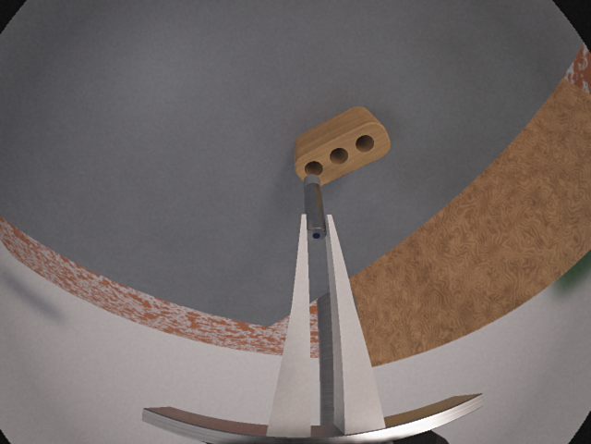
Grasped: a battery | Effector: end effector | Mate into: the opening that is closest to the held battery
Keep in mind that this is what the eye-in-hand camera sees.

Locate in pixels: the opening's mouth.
[313, 169]
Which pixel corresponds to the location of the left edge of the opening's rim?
[304, 170]
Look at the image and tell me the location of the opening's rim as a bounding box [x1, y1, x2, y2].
[304, 161, 322, 176]
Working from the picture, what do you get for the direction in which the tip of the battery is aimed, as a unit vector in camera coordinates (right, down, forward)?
[0.02, -0.78, 0.63]
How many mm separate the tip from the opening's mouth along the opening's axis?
12.1 mm
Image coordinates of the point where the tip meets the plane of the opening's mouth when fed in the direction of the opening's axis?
[310, 170]
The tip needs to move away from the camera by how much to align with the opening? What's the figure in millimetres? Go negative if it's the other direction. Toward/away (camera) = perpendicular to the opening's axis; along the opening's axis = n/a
-0.7
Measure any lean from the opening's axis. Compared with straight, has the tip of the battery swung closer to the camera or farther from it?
closer
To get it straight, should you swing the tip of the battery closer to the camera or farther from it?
farther
